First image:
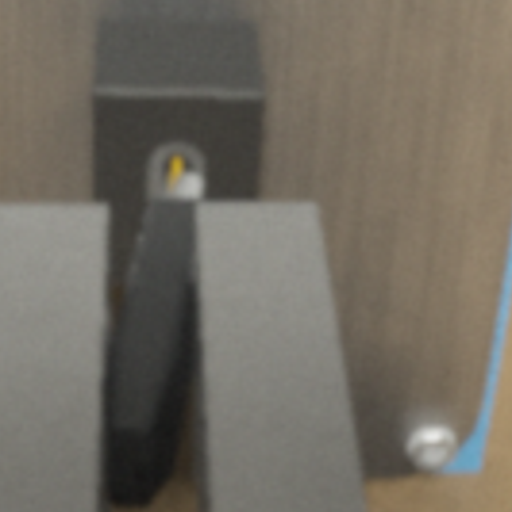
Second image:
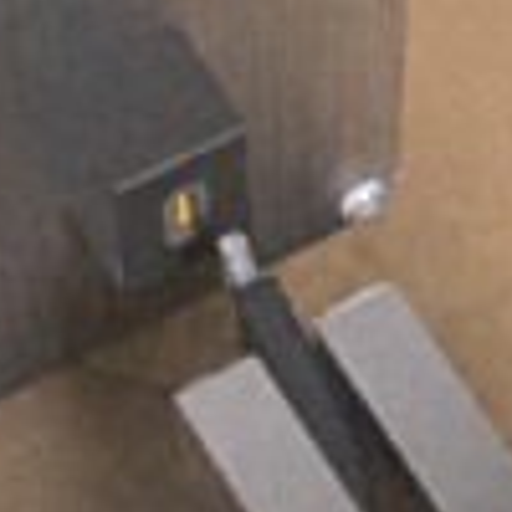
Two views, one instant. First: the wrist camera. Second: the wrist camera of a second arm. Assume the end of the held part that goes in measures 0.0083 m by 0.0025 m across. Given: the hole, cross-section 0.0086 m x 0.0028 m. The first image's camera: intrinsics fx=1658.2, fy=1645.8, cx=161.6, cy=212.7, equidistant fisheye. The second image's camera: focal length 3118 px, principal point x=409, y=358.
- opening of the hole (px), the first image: x=175, y=193
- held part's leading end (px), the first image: x=188, y=211
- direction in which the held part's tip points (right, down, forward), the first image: [0.13, -0.51, 0.85]
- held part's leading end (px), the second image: x=231, y=253
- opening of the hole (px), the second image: x=186, y=213
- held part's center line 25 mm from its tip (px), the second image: x=322, y=448
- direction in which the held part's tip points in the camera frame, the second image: [-0.39, -0.81, 0.44]
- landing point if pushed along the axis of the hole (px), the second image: x=192, y=195
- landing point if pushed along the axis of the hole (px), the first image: x=186, y=165
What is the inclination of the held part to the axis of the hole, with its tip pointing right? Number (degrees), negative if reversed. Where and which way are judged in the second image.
8
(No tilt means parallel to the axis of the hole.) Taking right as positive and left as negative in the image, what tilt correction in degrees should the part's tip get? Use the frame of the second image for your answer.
-8°
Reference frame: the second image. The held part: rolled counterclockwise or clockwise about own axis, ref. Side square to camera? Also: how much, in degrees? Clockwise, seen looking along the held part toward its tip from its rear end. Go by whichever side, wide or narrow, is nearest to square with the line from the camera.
Can't tell exactly from this view: probably between 33° clockwise and 3° clockwise. A closer look or another angle would help.
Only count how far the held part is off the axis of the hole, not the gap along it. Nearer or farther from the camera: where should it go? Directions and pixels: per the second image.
farther
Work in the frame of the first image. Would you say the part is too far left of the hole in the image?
No
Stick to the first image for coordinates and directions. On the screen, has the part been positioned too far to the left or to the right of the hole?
It has been positioned too far to the right.
